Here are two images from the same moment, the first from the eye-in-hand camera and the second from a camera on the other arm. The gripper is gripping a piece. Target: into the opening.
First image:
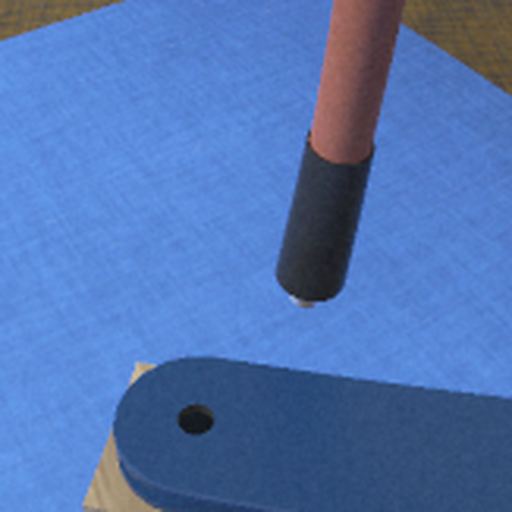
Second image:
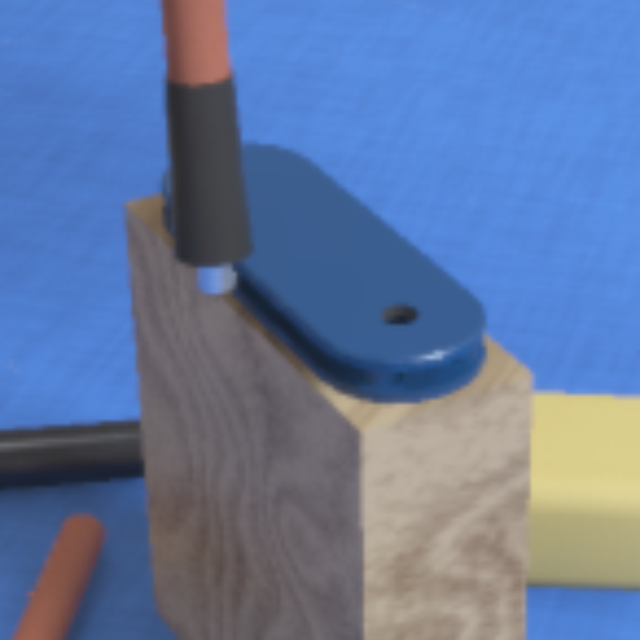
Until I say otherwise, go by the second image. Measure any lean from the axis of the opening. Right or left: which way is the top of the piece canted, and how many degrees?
Left, 2 degrees

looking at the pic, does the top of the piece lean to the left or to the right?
left

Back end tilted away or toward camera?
away

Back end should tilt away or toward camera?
toward

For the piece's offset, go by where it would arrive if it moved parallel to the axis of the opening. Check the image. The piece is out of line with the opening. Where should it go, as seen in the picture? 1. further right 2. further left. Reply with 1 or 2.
1

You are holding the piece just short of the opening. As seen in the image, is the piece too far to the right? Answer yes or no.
No
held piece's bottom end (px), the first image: (305, 297)
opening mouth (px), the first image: (196, 419)
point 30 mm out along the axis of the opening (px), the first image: (186, 256)
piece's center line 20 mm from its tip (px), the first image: (329, 192)
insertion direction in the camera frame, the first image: [0.10, 0.78, 0.61]
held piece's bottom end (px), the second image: (216, 286)
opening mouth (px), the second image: (399, 314)
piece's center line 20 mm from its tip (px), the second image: (204, 136)
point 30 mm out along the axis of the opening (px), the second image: (398, 103)
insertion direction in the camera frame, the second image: [-0.08, 0.88, 0.47]
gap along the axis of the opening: 5 mm
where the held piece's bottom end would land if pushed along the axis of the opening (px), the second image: (218, 319)
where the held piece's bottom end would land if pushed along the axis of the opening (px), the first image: (303, 319)
